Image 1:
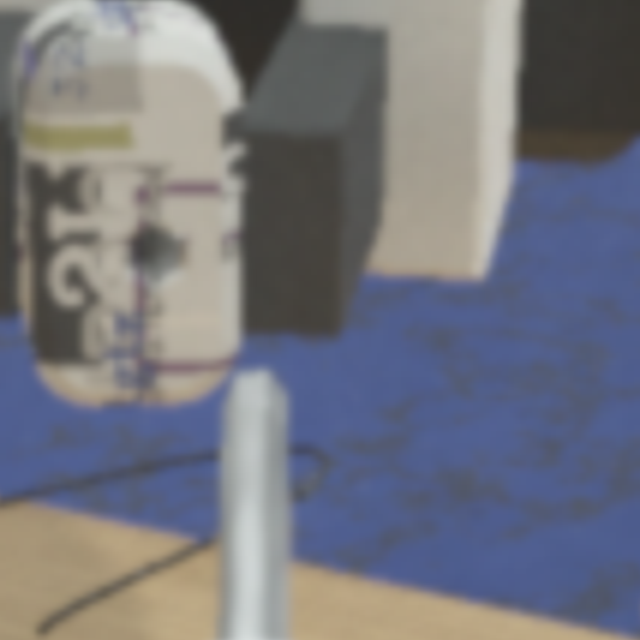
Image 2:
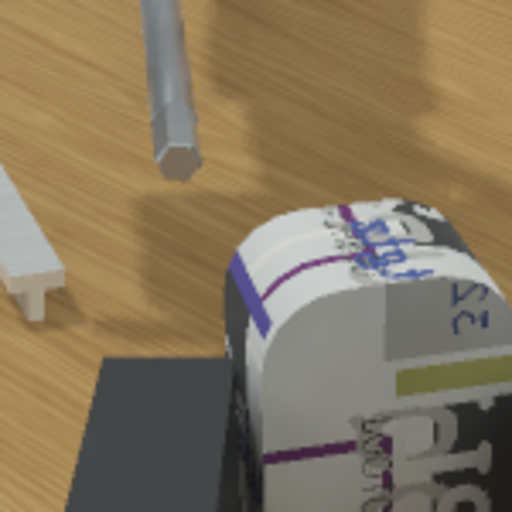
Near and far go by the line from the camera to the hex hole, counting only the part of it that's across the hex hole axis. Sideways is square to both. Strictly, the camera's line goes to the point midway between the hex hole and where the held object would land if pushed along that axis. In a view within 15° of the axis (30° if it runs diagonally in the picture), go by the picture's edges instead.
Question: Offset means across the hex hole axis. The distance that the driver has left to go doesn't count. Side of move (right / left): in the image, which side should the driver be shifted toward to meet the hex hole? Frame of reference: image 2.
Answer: Right
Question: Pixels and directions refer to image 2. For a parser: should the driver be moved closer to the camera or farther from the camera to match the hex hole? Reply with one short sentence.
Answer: It should be moved farther from the camera.
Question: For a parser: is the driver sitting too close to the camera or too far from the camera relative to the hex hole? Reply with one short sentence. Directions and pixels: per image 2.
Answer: It is too close to the camera.
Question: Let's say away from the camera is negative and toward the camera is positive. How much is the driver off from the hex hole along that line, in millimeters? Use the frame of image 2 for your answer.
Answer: +4 mm
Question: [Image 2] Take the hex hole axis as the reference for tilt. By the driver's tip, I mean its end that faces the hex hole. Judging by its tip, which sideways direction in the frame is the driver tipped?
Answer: Left
